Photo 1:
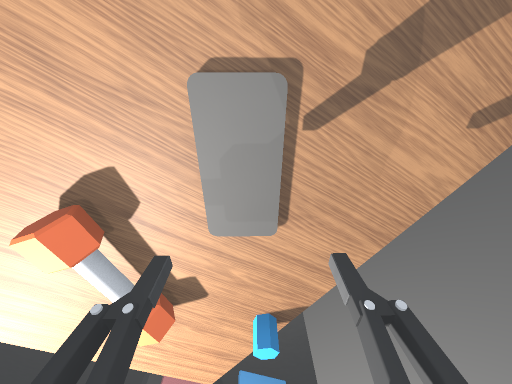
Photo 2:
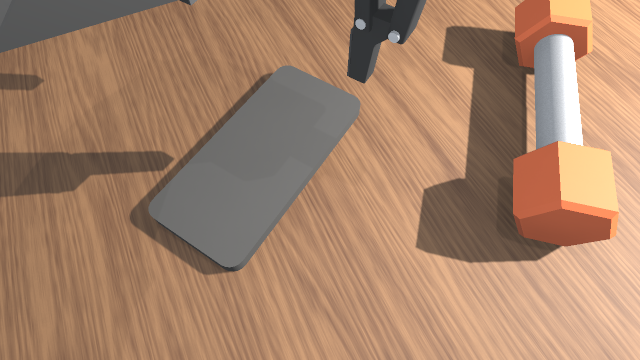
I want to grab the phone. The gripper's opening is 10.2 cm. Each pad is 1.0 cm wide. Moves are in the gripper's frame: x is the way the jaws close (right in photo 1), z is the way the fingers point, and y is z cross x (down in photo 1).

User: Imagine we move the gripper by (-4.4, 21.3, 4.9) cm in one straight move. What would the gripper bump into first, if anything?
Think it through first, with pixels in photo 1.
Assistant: Path of the gripper's tip: (250, 259) to (223, 339)
Height above the table: 7.4 cm to 2.5 cm
After 20.2 cm, a finger hits the hexagonal plastic block at (270, 348).
Answer: The hexagonal plastic block

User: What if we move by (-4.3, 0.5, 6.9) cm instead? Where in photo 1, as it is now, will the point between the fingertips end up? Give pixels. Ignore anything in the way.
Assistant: (207, 206)

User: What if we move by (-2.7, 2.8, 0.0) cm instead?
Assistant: (213, 287)

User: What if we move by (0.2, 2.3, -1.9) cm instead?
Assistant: (253, 309)

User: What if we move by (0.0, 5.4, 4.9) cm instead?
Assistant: (252, 258)

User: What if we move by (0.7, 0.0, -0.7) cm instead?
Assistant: (262, 267)

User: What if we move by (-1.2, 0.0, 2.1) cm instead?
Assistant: (234, 237)

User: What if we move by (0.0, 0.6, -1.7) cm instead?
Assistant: (250, 289)

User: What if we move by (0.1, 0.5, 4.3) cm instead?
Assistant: (252, 223)
